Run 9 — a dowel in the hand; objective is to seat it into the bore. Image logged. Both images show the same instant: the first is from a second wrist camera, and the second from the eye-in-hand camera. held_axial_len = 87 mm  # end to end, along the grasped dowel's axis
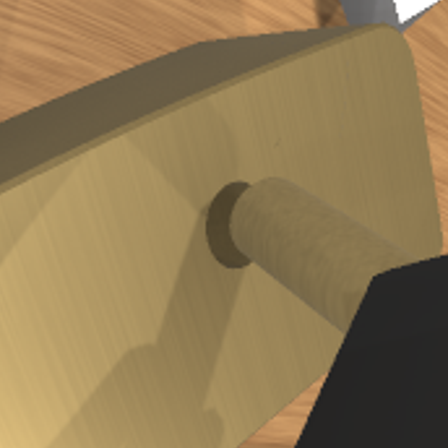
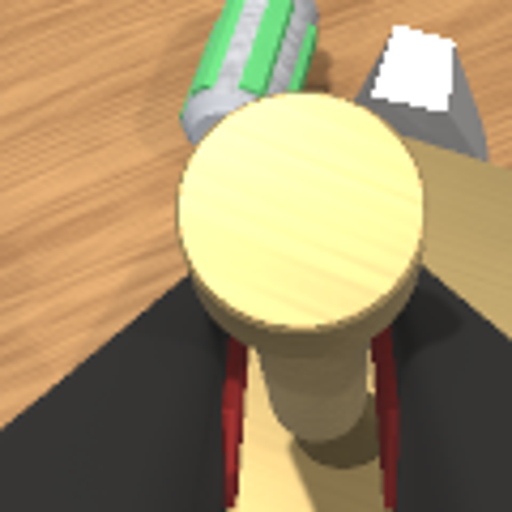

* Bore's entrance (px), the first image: [238, 225]
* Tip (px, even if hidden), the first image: [266, 216]
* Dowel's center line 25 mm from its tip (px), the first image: [349, 274]
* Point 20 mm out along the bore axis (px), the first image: [328, 232]
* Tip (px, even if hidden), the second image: [317, 395]
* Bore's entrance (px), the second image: [342, 426]
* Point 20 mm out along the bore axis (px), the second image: [345, 347]
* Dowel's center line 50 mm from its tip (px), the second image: [310, 310]
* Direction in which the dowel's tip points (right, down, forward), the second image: [0.02, 0.30, 0.96]
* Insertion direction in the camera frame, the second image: [0.00, 0.65, 0.76]
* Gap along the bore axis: 9.7 mm
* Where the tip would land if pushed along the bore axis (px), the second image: [317, 431]
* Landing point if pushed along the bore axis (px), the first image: [224, 213]
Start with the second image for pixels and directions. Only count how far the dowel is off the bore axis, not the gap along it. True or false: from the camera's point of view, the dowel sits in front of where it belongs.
True
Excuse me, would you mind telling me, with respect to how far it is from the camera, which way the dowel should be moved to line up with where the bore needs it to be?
Farther from the camera
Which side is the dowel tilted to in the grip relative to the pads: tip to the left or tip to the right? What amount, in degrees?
Right, 1°
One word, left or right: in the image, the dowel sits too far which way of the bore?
left
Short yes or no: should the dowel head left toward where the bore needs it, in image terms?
No
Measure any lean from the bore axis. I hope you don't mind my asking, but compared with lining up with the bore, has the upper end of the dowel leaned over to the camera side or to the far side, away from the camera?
Camera side
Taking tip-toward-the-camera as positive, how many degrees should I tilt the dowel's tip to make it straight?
23 degrees
